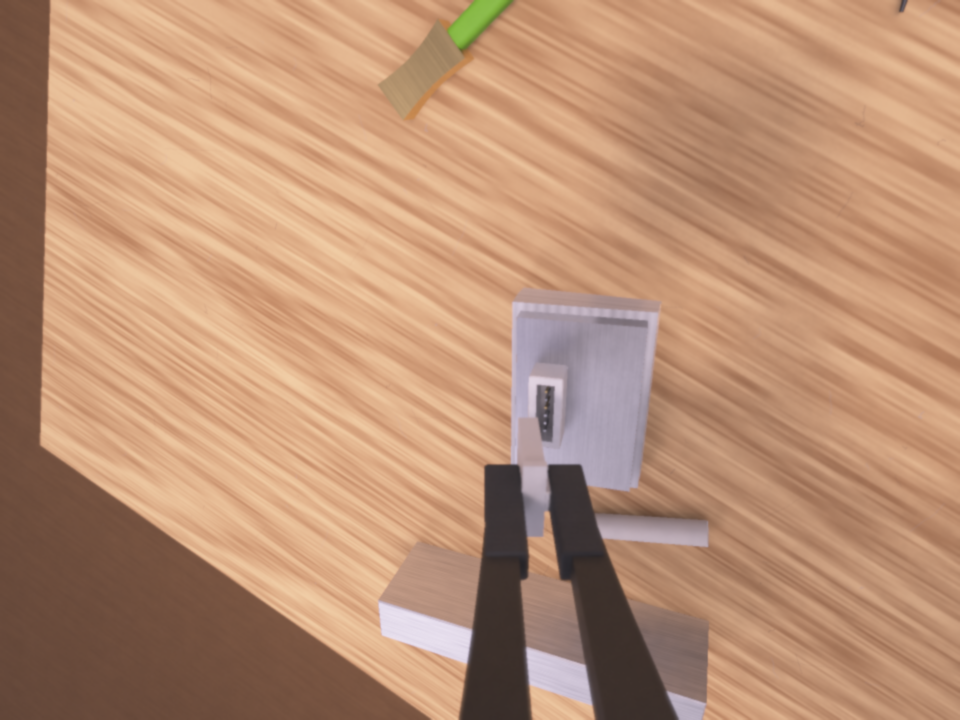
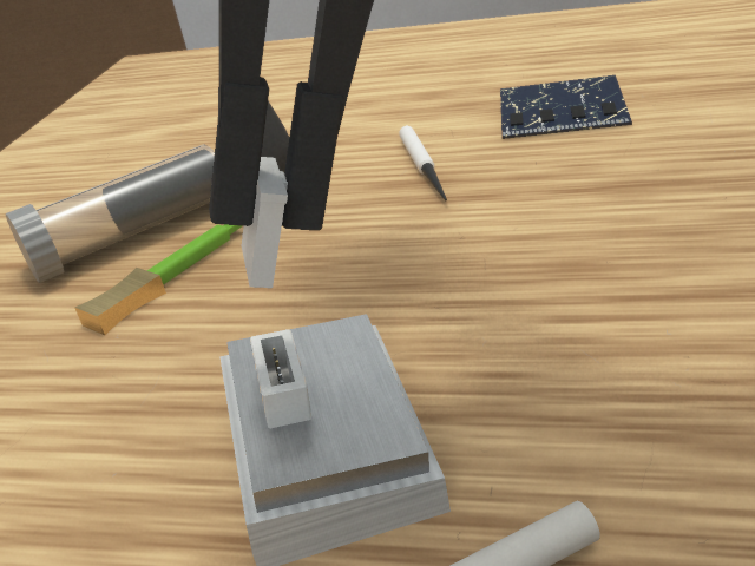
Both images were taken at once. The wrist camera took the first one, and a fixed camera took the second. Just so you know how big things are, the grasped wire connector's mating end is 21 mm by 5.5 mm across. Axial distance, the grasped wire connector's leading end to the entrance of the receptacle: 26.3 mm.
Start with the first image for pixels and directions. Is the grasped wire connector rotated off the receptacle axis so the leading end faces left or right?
left

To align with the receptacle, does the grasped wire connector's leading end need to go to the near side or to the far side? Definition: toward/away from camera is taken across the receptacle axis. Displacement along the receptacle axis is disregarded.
far side

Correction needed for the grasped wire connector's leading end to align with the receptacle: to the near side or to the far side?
far side

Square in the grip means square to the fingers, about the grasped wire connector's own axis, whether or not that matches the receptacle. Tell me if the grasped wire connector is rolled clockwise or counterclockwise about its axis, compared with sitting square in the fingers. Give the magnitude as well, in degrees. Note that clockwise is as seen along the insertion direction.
0°

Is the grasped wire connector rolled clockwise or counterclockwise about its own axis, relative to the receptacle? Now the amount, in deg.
1° clockwise

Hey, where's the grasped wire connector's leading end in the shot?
(526, 448)

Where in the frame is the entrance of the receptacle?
(544, 413)

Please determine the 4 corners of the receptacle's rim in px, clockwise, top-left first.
(536, 384), (554, 386), (552, 442), (534, 440)

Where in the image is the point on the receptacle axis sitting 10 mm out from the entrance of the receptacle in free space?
(539, 429)

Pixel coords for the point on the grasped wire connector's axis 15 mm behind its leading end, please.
(530, 479)

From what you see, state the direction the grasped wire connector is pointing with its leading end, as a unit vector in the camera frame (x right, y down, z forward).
[0.00, -0.43, 0.90]

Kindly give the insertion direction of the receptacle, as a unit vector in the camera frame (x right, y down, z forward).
[0.26, -0.41, 0.87]

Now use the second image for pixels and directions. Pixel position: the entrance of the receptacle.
(276, 359)

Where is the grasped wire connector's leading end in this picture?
(256, 267)

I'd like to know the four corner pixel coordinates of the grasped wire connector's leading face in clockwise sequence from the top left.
(241, 246), (262, 248), (272, 288), (249, 287)

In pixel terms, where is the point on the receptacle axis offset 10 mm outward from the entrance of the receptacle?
(271, 327)

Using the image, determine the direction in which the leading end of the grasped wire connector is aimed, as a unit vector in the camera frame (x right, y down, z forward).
[-0.18, 0.87, 0.46]

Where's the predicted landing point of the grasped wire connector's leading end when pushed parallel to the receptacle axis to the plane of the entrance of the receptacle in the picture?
(271, 353)

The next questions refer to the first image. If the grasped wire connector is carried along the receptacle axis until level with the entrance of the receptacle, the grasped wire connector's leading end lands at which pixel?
(541, 404)
